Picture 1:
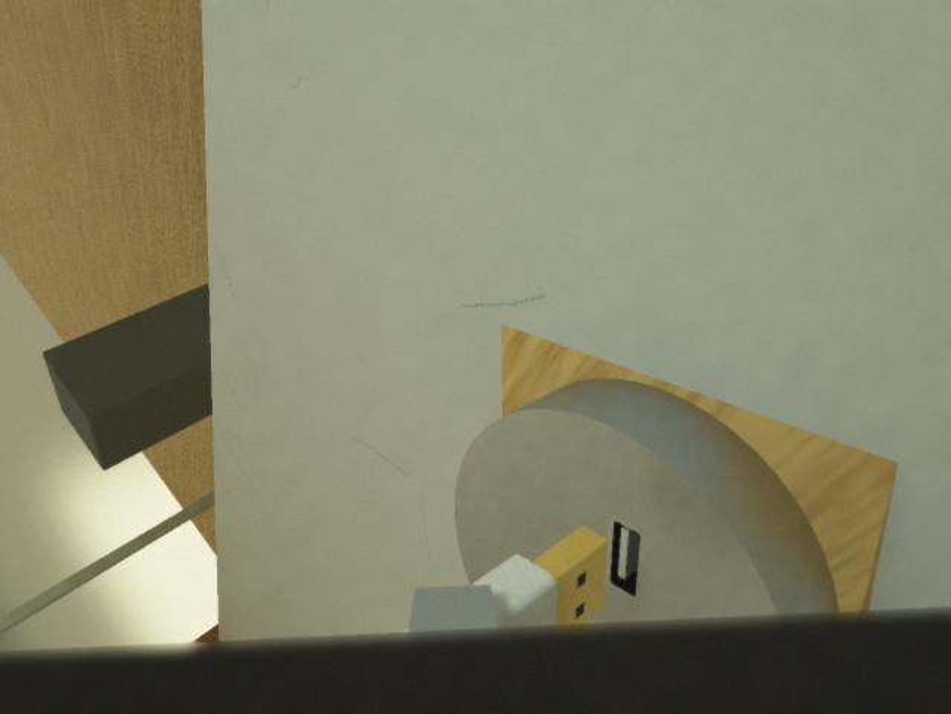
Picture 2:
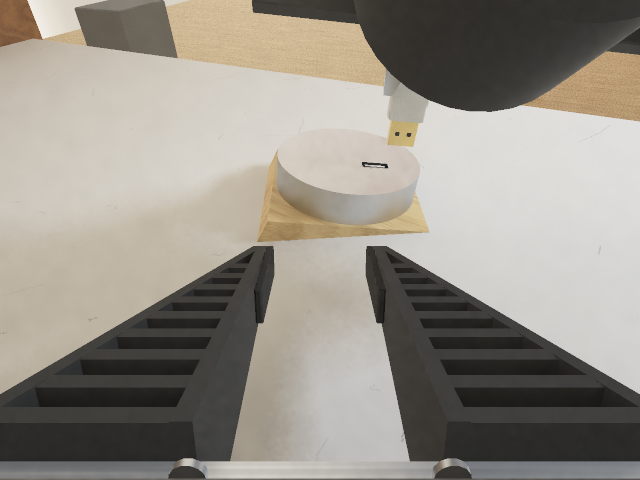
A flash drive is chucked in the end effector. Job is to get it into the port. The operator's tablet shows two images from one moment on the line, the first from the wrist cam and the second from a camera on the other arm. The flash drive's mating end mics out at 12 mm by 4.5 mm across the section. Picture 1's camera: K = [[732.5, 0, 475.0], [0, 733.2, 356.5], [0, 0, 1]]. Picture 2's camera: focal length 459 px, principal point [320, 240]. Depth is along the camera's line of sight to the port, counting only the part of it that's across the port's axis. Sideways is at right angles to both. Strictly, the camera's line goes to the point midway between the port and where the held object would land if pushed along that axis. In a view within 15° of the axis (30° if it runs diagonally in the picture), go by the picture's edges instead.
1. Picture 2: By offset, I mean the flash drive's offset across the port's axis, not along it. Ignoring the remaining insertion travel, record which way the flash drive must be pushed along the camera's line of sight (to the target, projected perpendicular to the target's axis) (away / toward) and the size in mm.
Away, 1.7 mm
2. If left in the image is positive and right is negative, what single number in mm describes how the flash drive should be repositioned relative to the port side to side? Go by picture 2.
+9.4 mm
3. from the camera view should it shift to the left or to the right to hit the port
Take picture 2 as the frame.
to the left
